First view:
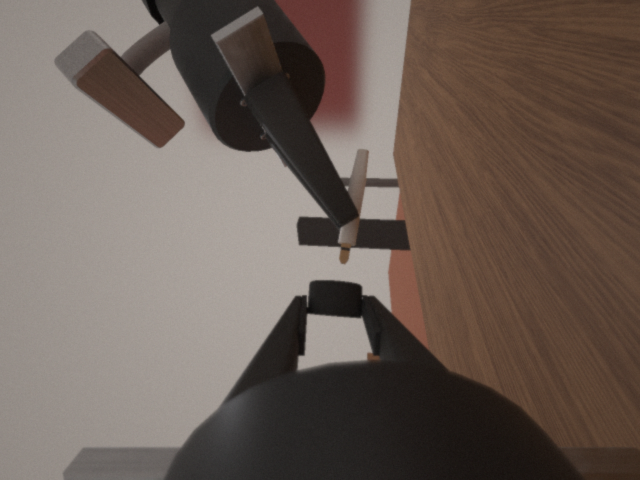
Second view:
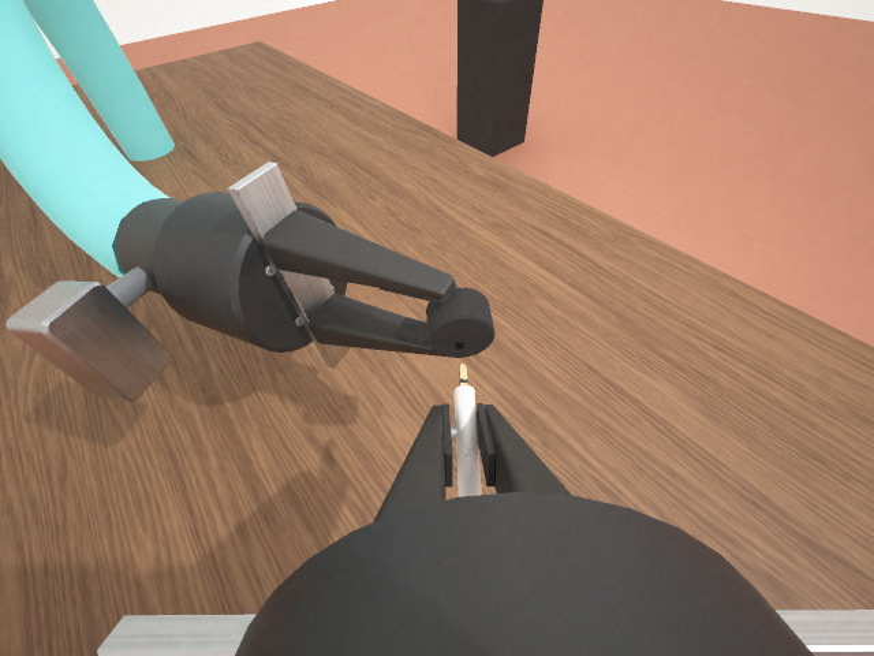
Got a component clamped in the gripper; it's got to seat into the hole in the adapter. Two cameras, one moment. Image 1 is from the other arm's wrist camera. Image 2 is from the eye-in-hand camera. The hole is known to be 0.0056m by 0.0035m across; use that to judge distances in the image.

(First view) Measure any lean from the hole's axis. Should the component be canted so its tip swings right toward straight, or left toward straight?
Right
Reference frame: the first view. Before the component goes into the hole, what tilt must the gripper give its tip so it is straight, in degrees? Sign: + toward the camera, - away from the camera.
+4°
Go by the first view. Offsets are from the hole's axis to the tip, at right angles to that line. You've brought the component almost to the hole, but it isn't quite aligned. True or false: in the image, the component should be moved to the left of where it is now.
False
